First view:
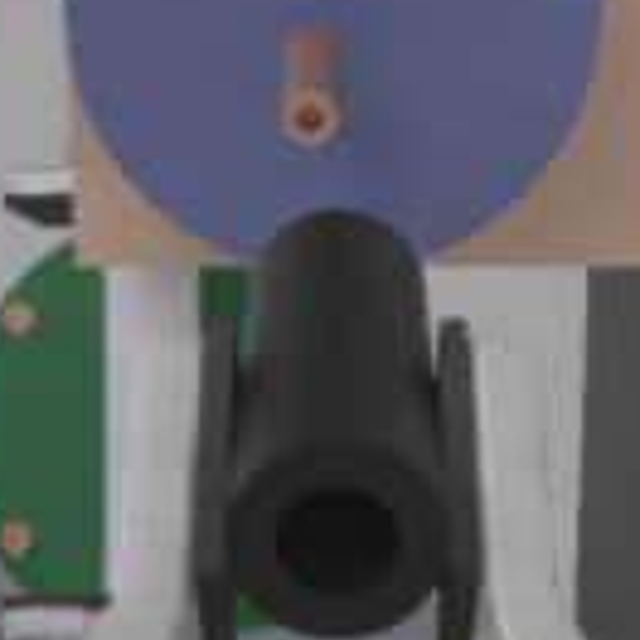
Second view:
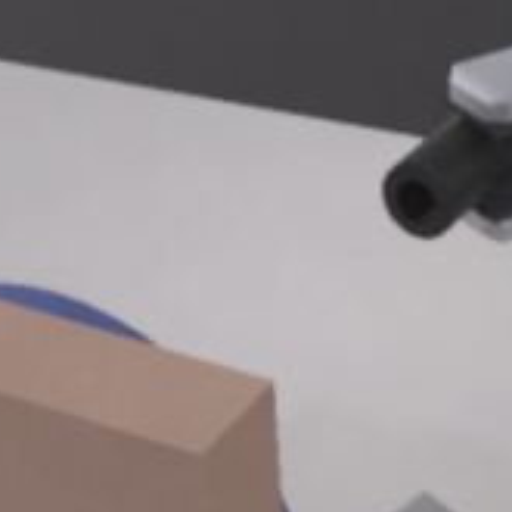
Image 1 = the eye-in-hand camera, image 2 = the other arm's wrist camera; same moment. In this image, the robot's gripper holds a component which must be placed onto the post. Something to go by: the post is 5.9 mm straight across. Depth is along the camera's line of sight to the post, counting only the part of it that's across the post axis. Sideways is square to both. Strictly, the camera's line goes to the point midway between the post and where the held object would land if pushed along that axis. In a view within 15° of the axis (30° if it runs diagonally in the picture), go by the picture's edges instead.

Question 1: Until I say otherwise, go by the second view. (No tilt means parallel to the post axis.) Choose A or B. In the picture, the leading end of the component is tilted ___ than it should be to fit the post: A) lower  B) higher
B
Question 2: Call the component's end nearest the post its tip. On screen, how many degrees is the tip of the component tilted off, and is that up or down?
2°, up
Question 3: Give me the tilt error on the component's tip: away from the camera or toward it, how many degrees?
Away from the camera, 2°
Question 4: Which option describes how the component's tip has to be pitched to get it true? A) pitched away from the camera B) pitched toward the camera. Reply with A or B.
B
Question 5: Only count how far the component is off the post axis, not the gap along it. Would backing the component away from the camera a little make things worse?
Yes
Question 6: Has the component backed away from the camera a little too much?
Yes
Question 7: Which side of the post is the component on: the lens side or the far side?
the far side
